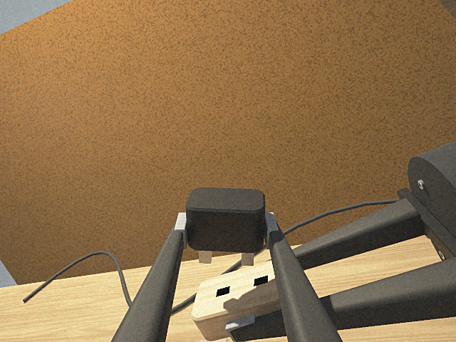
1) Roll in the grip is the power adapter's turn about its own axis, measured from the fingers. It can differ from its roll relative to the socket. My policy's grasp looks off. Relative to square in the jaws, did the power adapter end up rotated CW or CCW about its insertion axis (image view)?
CW

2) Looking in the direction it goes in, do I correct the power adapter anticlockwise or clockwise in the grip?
anticlockwise

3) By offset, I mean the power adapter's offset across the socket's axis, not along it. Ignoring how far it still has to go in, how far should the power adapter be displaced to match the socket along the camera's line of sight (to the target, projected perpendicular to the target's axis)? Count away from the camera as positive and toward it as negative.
-2.6 mm

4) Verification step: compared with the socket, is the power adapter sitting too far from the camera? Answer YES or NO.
YES

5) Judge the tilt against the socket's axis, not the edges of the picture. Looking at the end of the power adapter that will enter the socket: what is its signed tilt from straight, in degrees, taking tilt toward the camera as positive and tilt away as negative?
-11°

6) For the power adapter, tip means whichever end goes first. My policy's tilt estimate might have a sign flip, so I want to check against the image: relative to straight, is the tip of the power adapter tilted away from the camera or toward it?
The tip is tilted away from the camera.

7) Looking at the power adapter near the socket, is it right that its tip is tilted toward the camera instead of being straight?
No

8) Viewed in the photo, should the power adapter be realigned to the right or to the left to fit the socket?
Right

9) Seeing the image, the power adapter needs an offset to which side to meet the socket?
The right

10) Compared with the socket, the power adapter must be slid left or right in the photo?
Right

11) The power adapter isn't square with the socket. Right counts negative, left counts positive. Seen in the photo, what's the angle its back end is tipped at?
-22°
